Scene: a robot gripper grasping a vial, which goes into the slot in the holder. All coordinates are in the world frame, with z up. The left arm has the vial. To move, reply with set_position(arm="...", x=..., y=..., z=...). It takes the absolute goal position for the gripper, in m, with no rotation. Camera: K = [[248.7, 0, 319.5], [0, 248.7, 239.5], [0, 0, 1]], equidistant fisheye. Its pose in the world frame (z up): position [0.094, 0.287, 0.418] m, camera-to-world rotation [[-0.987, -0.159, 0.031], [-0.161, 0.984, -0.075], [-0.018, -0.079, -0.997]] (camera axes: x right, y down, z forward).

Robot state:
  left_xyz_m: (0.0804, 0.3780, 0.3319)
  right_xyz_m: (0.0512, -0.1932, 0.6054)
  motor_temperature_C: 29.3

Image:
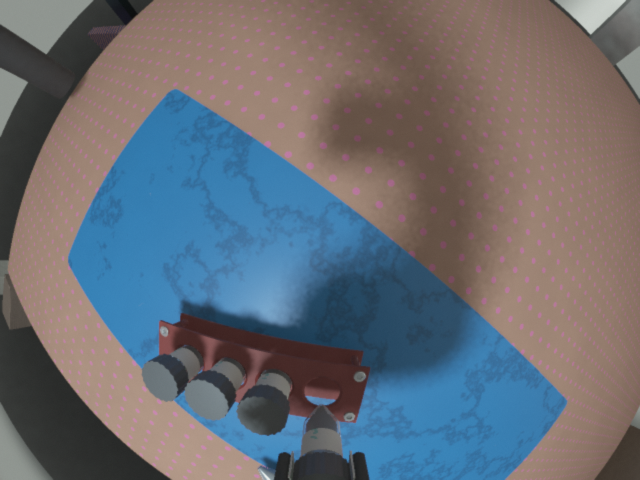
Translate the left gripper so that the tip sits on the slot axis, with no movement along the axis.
set_position(arm="left", x=0.0817, y=0.3681, z=0.3319)
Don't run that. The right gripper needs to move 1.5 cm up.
set_position(arm="right", x=0.0512, y=-0.1932, z=0.6204)
